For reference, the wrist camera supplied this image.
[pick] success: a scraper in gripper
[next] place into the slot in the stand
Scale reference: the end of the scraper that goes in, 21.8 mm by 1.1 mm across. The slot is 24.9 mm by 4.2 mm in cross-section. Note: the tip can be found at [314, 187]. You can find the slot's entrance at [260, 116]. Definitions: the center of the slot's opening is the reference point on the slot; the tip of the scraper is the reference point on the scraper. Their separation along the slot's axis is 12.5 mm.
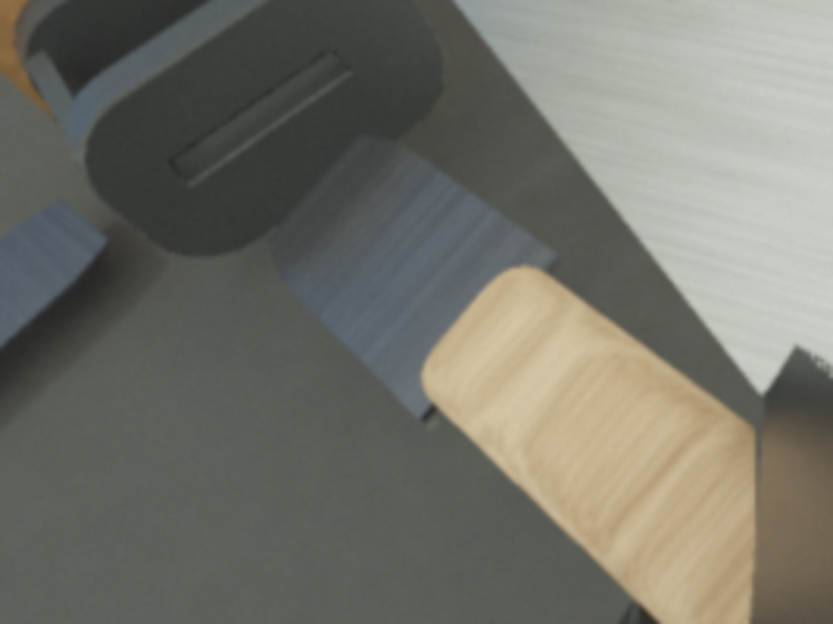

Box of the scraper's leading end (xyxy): [267, 136, 361, 239]
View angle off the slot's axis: 33°
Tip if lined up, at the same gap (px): [298, 164]
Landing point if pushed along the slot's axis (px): [277, 140]
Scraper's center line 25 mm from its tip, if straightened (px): [401, 298]
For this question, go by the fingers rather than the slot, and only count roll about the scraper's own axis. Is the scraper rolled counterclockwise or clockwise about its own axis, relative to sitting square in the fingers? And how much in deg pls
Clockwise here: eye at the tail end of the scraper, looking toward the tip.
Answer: 24° clockwise
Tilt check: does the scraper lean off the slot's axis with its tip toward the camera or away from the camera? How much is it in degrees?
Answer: 7° away
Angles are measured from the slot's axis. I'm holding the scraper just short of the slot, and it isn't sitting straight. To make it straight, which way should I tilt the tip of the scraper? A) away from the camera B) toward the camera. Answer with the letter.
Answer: B
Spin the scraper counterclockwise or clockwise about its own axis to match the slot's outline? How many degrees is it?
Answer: 9° clockwise
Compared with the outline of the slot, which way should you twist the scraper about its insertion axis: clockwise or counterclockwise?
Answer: Twist it clockwise.
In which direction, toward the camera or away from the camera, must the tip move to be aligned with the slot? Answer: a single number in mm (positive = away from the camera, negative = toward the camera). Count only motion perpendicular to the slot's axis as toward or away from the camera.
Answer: -4.2
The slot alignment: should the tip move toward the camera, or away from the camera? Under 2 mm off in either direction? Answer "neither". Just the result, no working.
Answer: Toward
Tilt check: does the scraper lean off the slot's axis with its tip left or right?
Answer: Left
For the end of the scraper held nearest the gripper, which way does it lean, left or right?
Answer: right
